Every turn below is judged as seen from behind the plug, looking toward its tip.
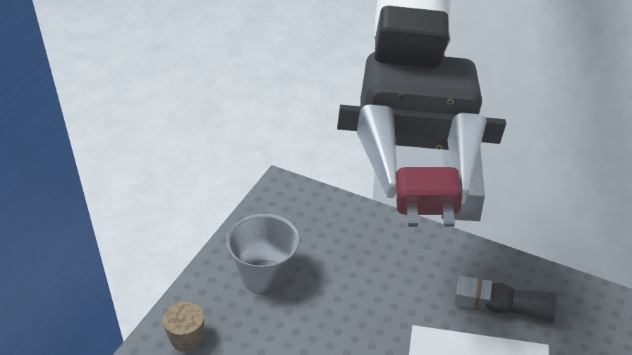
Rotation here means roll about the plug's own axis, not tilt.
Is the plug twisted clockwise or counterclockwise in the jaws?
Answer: clockwise

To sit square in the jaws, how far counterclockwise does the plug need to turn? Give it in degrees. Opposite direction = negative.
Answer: +7
